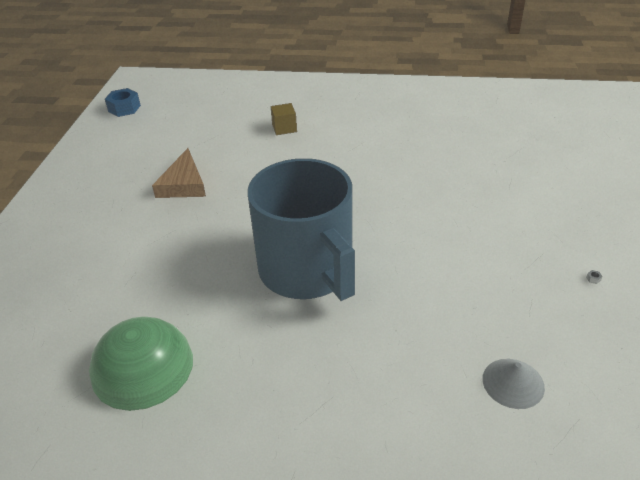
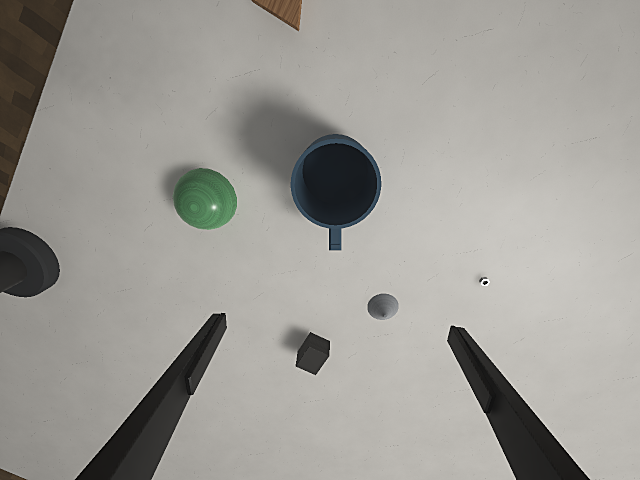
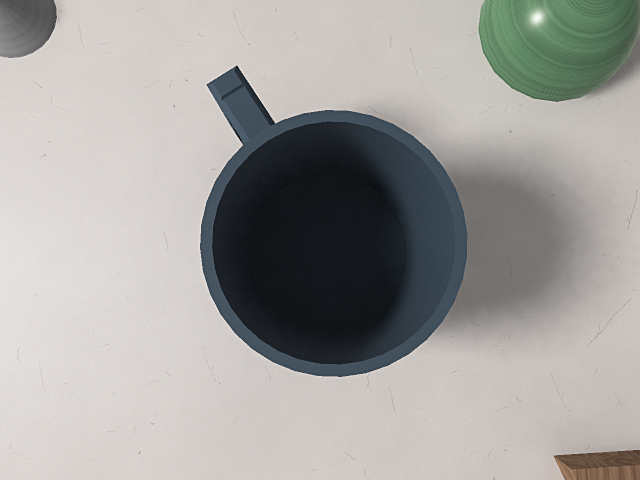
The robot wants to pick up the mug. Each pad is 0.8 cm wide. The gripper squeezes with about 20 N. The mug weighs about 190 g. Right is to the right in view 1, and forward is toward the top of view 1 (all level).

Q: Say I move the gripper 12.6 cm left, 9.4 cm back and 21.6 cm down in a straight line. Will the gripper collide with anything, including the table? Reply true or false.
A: false
